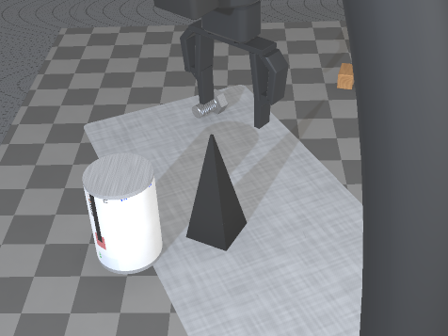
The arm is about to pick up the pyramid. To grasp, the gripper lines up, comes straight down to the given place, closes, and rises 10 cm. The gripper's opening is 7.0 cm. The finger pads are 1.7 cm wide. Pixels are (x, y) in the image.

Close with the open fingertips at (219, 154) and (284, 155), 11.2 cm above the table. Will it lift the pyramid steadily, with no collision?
No.
